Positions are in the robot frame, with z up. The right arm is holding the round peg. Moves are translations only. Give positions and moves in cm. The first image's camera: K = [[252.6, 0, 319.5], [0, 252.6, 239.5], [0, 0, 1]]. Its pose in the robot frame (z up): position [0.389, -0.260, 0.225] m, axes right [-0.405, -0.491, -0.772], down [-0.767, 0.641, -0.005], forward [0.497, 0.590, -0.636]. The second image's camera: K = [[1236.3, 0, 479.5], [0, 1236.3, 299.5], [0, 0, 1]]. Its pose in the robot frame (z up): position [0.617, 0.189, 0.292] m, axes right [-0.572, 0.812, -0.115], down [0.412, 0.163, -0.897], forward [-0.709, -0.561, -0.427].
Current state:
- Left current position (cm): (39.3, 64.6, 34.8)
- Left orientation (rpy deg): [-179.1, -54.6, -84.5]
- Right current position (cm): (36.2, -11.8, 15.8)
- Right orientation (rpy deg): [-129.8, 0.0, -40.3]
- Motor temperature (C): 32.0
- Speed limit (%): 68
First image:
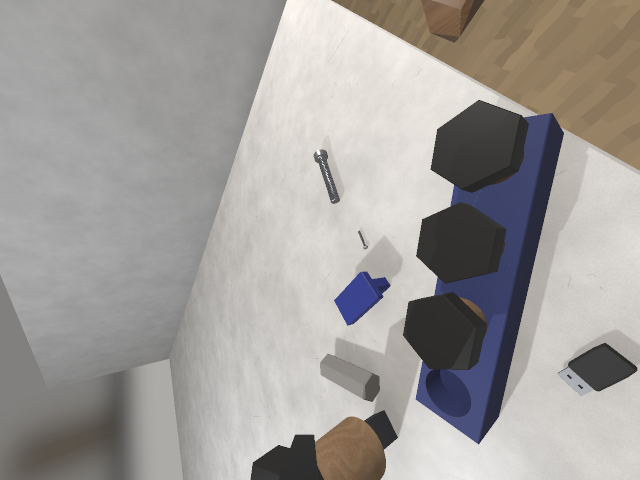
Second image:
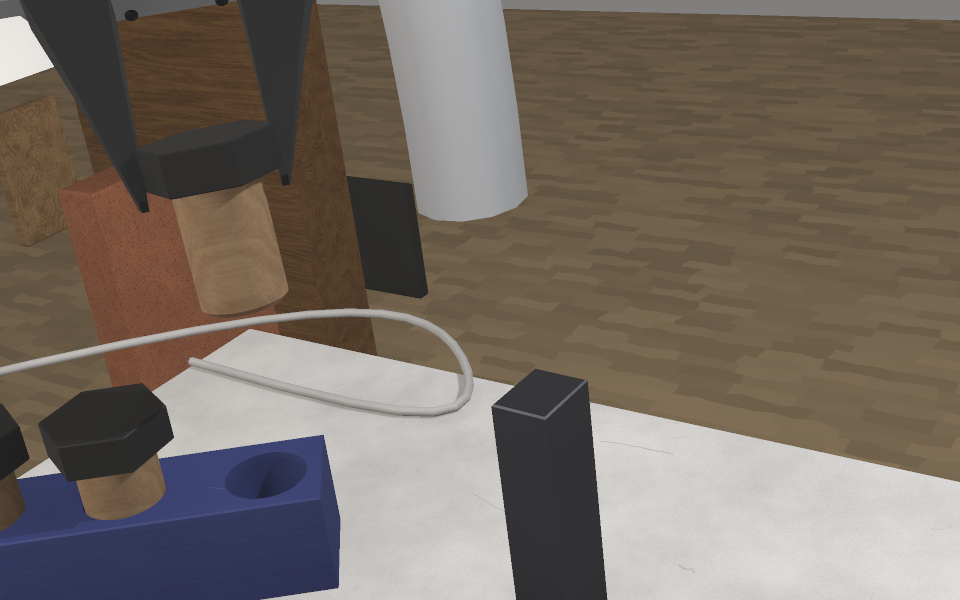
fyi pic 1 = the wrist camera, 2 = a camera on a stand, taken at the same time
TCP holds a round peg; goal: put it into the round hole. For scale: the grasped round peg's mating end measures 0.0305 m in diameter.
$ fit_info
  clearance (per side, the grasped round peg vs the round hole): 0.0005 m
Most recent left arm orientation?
[-179.1, -54.6, -84.5]

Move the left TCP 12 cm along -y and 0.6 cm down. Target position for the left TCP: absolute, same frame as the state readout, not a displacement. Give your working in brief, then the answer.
Now at (39.3, 64.6, 34.8)
Move by (0.0, -12.0, -0.6)
x: 39.3 + 0.0 = 39.3
y: 64.6 - 12.0 = 52.6
z: 34.8 - 0.6 = 34.2
Answer: (39.3, 52.6, 34.2)

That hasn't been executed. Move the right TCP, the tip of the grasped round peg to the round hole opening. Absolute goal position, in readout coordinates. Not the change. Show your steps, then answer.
Now at (36.2, -11.8, 15.8)
Move by (-0.3, -1.3, -7.6)
x: 36.2 - 0.3 = 35.9
y: -11.8 - 1.3 = -13.1
z: 15.8 - 7.6 = 8.2
Answer: (35.9, -13.1, 8.2)
